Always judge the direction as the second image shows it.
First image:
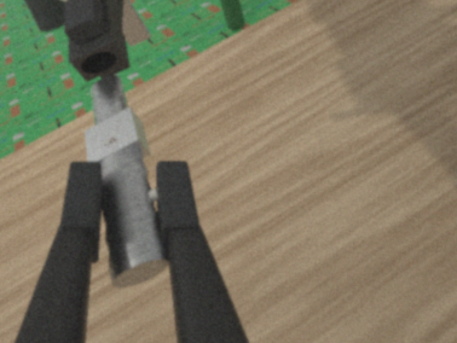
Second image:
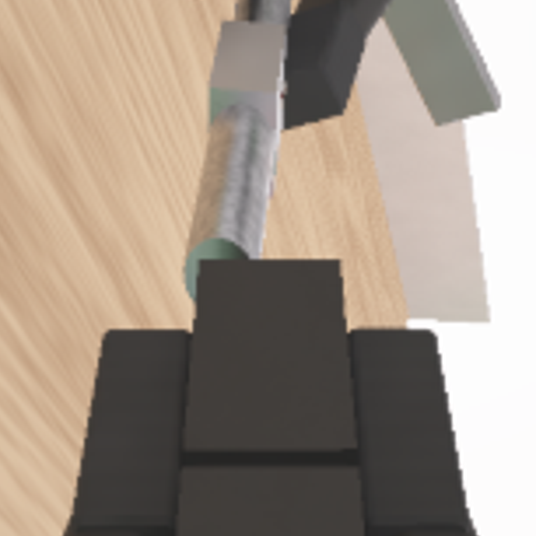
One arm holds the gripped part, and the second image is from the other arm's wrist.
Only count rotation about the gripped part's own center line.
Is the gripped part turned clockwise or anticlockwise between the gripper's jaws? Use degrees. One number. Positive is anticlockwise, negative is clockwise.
-29
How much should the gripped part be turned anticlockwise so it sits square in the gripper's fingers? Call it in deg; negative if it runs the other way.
29
